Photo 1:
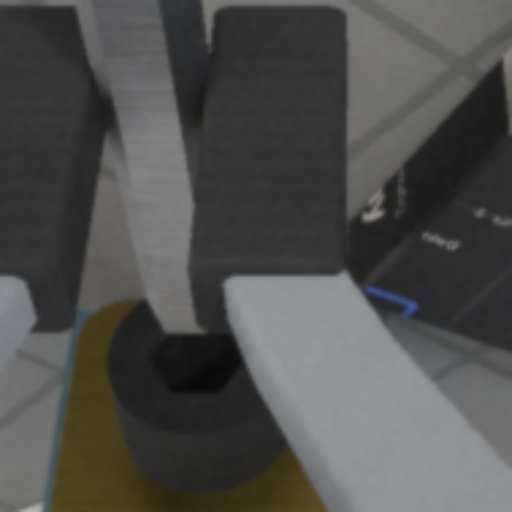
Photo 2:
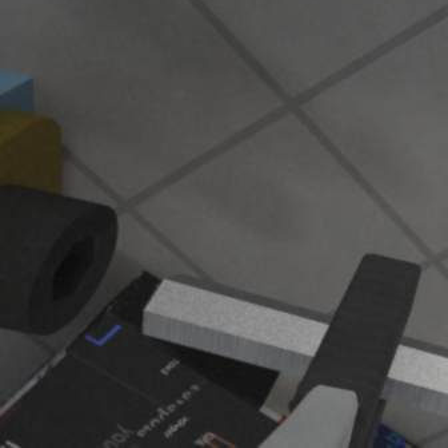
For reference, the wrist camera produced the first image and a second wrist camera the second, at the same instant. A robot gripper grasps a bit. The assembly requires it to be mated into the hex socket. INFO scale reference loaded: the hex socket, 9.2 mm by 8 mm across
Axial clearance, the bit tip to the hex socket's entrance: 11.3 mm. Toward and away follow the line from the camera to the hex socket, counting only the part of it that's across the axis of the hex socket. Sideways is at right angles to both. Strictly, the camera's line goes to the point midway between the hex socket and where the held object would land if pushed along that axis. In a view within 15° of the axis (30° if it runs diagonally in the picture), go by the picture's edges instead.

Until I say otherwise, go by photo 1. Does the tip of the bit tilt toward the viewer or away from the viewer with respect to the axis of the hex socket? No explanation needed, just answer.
away
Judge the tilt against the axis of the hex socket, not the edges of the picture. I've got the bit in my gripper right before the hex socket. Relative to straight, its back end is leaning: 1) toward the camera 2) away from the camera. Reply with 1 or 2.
1
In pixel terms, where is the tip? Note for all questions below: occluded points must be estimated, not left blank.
(194, 299)
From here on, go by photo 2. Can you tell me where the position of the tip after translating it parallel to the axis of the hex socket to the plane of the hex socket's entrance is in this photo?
(66, 282)
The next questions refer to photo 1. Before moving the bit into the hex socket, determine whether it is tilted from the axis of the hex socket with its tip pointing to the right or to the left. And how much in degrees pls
1.1° right
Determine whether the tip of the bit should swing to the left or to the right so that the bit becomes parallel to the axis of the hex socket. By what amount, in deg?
1.1° left
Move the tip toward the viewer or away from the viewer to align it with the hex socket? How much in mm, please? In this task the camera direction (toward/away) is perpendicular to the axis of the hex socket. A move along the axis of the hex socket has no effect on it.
2.0 mm away
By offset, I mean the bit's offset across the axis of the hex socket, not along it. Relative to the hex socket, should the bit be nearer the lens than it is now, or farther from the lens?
Farther
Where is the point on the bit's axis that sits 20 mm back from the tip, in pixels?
(168, 163)
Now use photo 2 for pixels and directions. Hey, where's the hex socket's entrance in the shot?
(76, 268)
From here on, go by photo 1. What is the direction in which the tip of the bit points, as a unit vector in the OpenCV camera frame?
[0.00, 0.61, 0.79]
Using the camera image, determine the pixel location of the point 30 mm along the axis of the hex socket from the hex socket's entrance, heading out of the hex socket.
(166, 140)
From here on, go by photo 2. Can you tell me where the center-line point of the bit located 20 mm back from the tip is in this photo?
(306, 342)
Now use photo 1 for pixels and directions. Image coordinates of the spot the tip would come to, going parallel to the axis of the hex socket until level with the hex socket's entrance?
(205, 370)
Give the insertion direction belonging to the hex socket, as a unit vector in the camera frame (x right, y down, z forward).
[0.00, 0.67, 0.74]
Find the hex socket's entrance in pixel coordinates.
(198, 353)
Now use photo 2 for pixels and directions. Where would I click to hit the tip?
(158, 301)
